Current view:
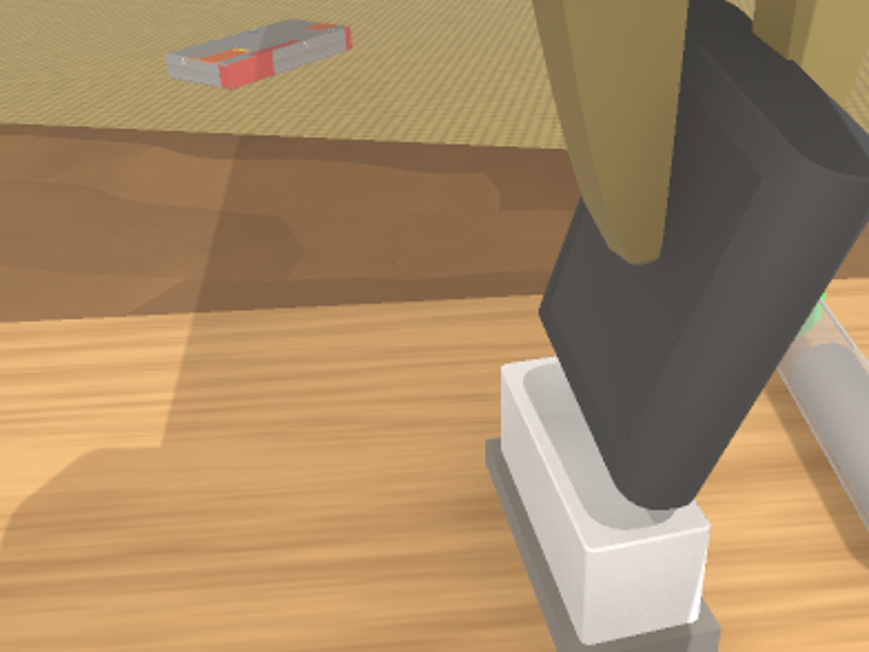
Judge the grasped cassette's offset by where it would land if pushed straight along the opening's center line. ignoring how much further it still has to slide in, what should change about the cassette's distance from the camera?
make it farther
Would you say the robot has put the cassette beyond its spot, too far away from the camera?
No
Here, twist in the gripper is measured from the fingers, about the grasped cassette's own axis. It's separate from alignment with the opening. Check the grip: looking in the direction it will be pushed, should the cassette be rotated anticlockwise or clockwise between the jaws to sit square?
It should be rotated anticlockwise between the jaws.
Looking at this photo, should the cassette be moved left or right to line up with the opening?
It should be moved left.
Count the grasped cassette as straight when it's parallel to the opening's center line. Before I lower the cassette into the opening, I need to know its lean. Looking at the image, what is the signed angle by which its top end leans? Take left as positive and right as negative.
-16°
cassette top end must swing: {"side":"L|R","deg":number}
{"side":"L","deg":16}
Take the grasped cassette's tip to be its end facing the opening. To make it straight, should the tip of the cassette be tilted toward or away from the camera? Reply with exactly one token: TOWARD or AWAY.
TOWARD
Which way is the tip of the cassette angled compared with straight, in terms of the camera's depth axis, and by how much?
Away from the camera, 10°
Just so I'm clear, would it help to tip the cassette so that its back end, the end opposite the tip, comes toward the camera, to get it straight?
No
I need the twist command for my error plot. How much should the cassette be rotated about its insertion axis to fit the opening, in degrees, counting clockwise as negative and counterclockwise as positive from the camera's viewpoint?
-4°
